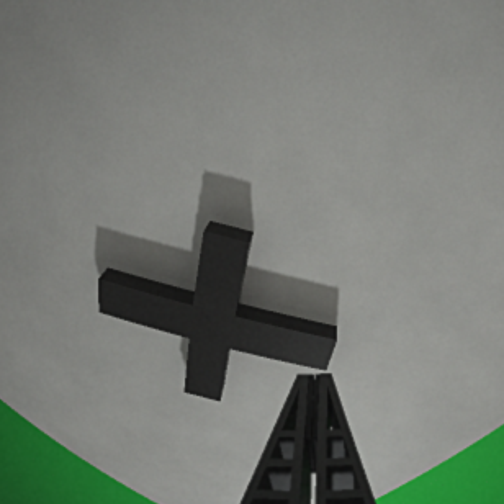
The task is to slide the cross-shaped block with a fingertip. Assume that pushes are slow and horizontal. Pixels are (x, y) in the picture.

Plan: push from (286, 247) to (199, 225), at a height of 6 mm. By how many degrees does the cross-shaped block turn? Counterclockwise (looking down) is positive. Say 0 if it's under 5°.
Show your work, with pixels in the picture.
In the picture, it goes mostly left.
The center of mass is at (213, 321).
The push's line passes above the center of mass.
Pushing left, above the center of mass, turns it counterclockwise.
Answer: 24
